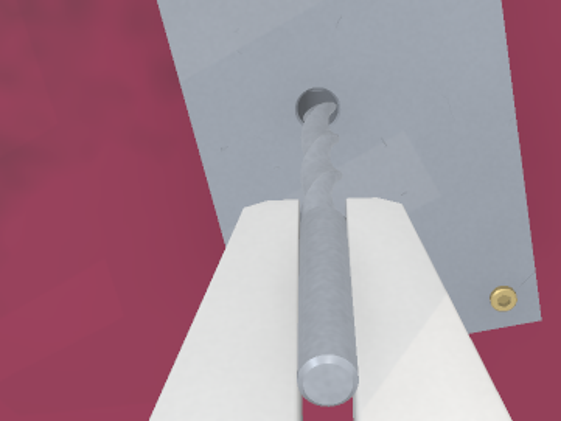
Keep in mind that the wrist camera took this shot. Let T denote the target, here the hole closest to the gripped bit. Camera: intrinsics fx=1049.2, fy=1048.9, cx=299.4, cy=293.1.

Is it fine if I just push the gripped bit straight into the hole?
Yes. It's lined up and straight, so slide it straight in.
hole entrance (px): (317,109)
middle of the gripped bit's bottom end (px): (319,112)
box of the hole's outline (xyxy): [297, 89, 338, 128]
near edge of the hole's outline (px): (317,89)
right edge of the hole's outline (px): (338,109)
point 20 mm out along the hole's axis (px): (318,160)
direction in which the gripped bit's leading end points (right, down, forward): [0.01, -0.48, 0.88]
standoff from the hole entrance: 1.2 mm
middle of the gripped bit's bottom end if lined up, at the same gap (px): (317,112)
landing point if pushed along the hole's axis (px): (319,109)
